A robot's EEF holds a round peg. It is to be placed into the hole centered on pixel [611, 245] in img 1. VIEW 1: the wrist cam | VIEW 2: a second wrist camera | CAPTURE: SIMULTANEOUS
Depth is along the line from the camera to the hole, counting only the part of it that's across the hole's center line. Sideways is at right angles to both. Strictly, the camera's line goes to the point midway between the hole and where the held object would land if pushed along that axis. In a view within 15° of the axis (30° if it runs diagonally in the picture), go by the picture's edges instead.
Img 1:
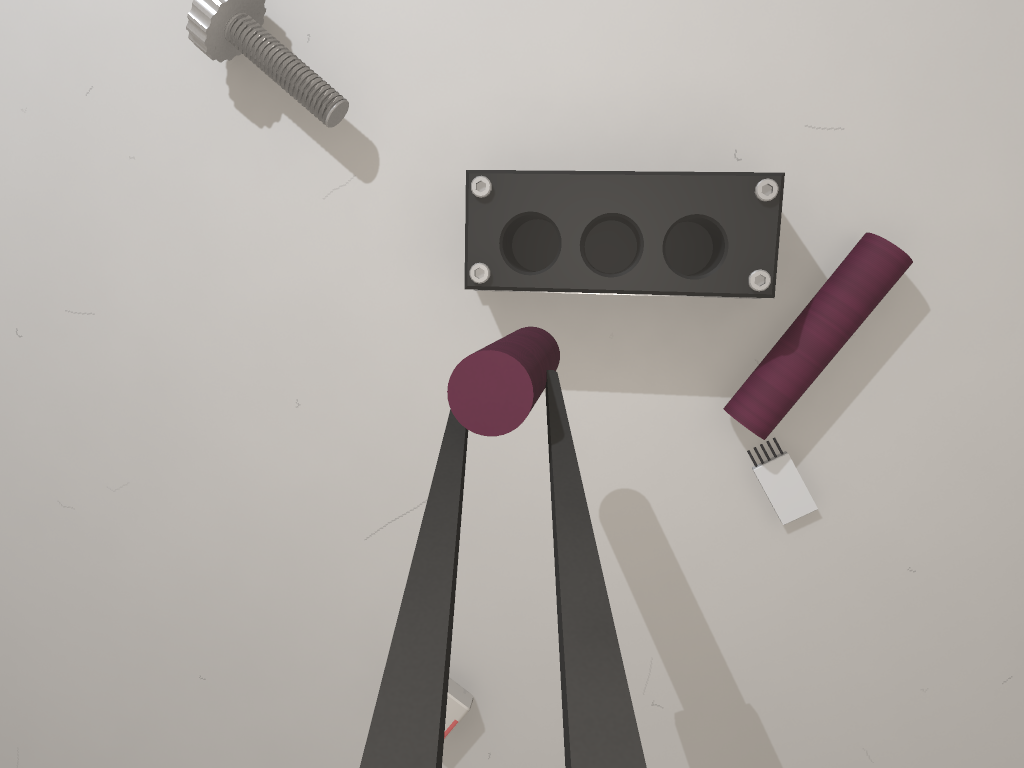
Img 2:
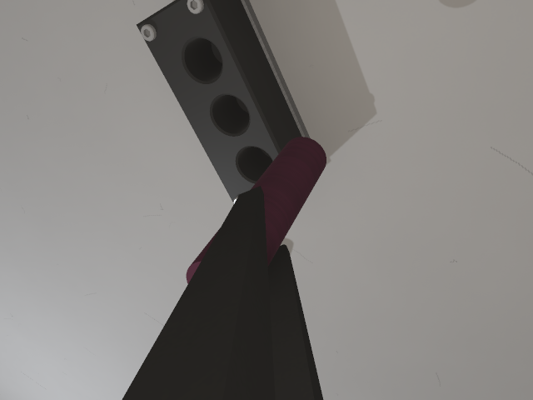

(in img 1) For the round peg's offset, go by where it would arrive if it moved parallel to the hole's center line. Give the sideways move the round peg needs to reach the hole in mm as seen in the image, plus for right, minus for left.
+23.9 mm
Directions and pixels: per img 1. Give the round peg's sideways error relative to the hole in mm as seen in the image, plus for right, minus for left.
-23.9 mm
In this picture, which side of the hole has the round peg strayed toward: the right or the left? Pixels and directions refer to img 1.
It has strayed toward the left.
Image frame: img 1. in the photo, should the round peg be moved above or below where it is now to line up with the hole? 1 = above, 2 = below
1
